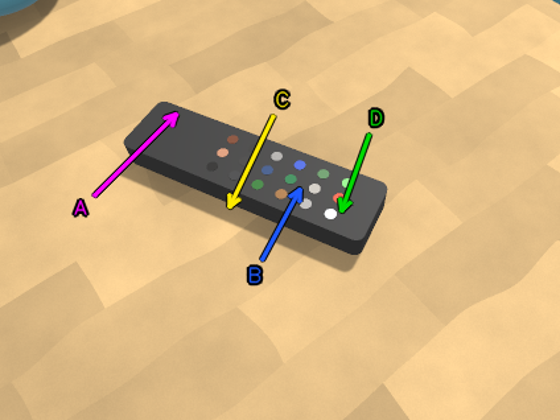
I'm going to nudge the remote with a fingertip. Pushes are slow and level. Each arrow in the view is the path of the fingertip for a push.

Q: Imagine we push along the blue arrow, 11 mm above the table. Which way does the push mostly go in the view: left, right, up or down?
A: up

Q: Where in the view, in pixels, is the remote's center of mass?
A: (252, 172)

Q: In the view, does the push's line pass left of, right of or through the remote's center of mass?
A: Right of it

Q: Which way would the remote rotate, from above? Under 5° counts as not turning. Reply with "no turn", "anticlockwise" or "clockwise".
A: anticlockwise
